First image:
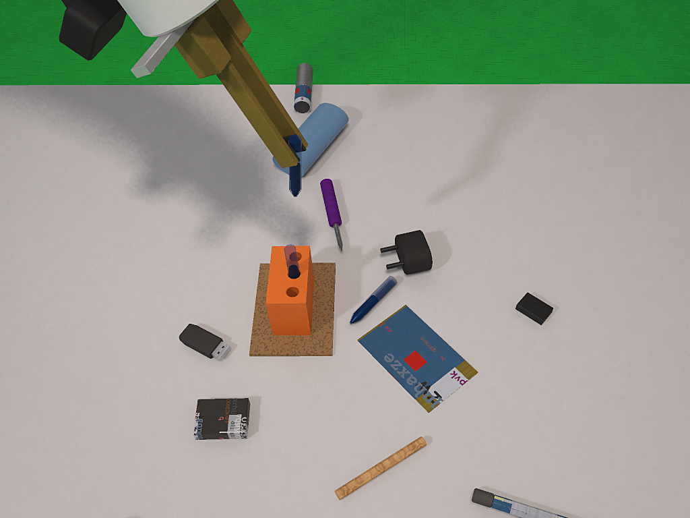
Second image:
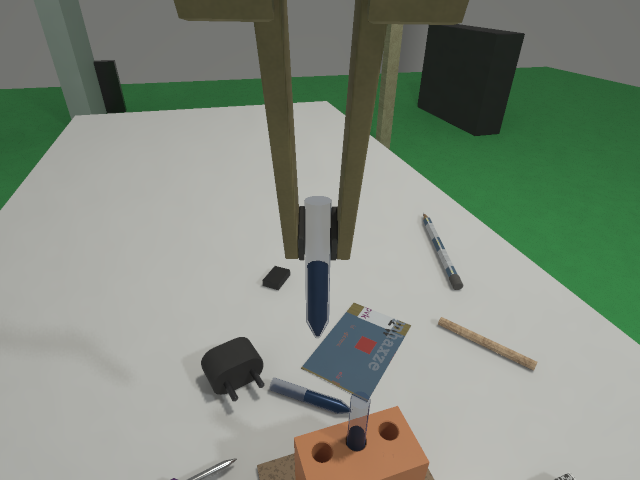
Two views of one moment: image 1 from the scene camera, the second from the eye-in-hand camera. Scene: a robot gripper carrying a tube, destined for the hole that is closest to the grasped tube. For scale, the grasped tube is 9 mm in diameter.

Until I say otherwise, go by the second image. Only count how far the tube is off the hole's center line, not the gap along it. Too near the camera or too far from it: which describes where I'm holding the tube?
Too far from it.

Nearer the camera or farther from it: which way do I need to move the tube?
Nearer the camera.

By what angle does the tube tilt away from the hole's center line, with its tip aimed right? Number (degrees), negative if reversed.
1

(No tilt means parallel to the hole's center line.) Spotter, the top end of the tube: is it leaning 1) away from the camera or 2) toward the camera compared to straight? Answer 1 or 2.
1
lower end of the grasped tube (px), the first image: (295, 196)
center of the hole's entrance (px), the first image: (295, 256)
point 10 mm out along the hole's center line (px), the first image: (294, 248)
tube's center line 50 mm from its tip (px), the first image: (295, 147)
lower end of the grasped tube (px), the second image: (317, 336)
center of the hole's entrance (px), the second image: (322, 451)
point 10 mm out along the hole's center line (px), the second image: (322, 439)
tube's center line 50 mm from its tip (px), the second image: (318, 222)
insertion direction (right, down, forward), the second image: [-0.01, 0.85, 0.53]
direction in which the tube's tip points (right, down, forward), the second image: [-0.01, 0.90, 0.45]
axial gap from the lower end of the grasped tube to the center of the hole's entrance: 70.9 mm
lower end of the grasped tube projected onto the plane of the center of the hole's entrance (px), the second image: (315, 439)
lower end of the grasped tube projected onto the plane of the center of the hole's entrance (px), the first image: (303, 255)
